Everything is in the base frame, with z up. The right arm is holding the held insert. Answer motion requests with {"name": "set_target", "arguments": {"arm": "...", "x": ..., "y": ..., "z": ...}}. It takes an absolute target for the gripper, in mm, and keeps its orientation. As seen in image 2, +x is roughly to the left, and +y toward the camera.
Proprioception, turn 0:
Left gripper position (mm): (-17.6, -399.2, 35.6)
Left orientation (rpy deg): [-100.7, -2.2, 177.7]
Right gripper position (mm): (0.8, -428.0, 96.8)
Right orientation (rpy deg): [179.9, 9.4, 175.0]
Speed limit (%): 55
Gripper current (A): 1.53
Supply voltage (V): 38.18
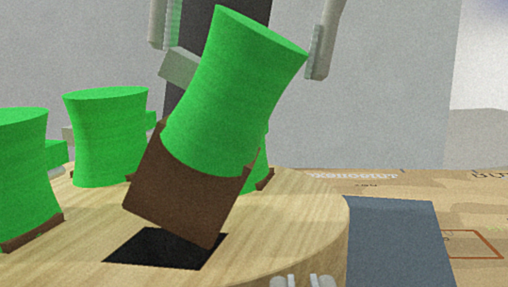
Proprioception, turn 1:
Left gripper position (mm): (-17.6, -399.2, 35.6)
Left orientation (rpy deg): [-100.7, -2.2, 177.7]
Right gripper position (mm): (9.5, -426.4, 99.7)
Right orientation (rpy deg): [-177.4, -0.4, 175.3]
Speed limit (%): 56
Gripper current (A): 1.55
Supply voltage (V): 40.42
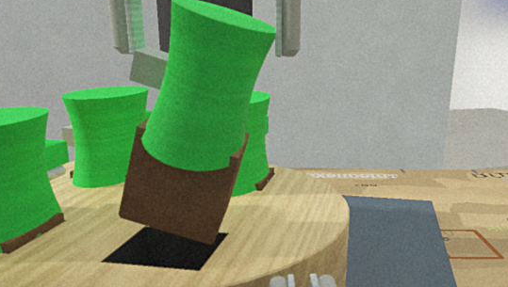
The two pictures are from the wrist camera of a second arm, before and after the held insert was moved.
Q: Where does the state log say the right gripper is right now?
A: (9.5, -426.4, 99.7)
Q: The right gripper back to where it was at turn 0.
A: {"name": "set_target", "arguments": {"arm": "right", "x": 0.8, "y": -428.0, "z": 96.8}}
